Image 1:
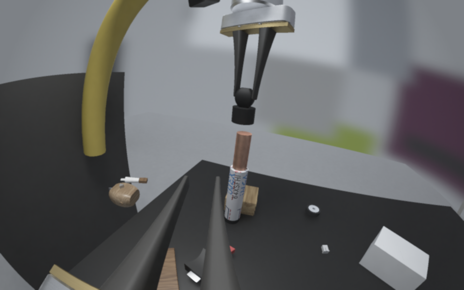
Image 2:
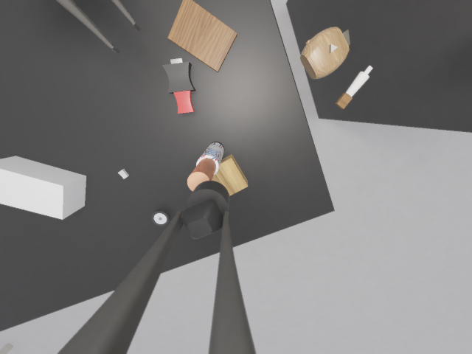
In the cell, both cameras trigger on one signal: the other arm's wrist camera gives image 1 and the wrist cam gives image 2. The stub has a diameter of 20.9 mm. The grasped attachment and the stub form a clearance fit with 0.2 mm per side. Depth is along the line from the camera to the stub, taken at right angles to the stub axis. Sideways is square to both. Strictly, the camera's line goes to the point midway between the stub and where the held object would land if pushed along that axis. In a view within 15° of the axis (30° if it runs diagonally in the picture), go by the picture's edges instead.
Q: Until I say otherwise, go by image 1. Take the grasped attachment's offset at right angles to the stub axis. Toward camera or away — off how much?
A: 15.1 mm away from the camera.
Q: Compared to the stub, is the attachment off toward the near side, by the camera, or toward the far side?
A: Toward the far side, 15.1 mm.
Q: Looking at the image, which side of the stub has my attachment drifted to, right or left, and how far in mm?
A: Left, 4.4 mm
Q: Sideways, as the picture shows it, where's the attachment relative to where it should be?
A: Too far left
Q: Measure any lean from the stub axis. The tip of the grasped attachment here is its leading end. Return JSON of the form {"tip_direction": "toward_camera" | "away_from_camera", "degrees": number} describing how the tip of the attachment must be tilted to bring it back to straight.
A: {"tip_direction": "toward_camera", "degrees": 3}
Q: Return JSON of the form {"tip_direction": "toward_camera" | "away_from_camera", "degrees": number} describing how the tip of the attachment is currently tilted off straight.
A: {"tip_direction": "away_from_camera", "degrees": 3}
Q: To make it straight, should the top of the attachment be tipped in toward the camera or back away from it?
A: It should be tipped 3 degrees back away from the camera.
